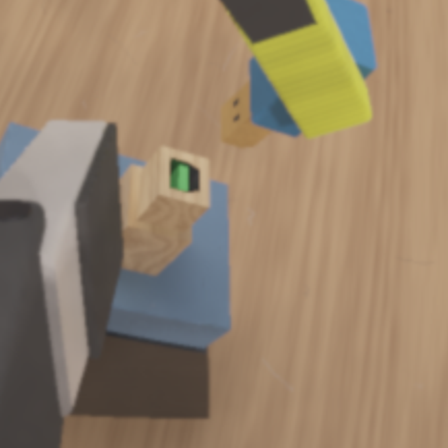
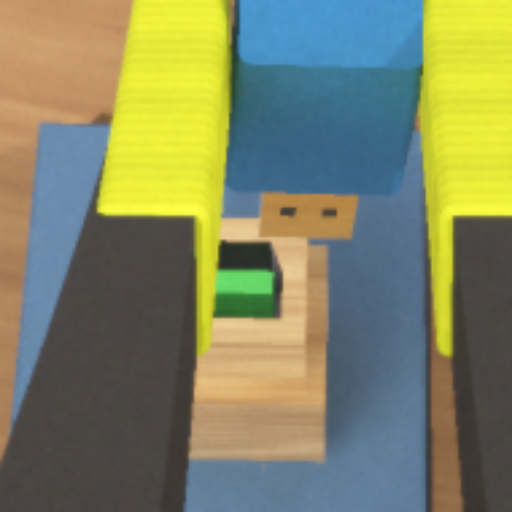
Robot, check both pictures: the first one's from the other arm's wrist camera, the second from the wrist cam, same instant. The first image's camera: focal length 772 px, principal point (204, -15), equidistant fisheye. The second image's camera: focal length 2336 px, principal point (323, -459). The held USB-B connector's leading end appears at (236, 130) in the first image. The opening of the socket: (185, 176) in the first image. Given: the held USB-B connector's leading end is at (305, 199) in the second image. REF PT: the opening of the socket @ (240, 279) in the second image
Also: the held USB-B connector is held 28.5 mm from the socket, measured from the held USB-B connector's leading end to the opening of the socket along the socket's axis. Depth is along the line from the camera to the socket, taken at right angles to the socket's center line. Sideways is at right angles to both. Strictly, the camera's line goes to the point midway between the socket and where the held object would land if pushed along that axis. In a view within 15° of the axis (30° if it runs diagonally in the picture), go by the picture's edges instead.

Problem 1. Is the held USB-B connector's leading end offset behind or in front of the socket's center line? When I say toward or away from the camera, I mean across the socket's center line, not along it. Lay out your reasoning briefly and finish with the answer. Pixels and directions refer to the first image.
The first image: tip at (236, 130), socket at (185, 176)
The second image: tip at (305, 199), socket at (240, 279)
Let g be the gap along the axis, d the offset away from the first image's camera, and s the offset to the right in the first image
s ≈ 1.6 mm
In the first image it looks 13.2 mm out along the axis: 0.65 g + 0.76 d - 0.01 s = 13.2
In the second image it looks 6.3 mm across the axis (right is positive): -0.76 d + 0.65 s = 6.3
Solving: g = 28.4 mm, d = -6.9 mm
So: In front
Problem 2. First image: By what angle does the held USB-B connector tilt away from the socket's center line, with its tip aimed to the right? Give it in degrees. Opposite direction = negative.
-5
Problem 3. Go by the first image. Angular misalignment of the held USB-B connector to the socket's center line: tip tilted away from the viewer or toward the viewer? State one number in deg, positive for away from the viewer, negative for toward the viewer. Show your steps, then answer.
If it were straight, the held USB-B connector would be seen about 45° from end-on
It's seen about 45° from end-on
Its rear end leans 45 - 45 = 0°
So: 0
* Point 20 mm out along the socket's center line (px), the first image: (226, 129)
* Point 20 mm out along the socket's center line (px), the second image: (233, 205)
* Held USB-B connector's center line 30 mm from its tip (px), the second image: (327, 39)
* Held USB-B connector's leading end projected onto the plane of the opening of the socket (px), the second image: (306, 305)
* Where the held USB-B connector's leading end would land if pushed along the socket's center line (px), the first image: (174, 199)
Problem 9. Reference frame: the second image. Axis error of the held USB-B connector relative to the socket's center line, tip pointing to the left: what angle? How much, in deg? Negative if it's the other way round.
4
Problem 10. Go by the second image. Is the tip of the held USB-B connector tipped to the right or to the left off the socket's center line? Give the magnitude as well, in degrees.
Left, 4°
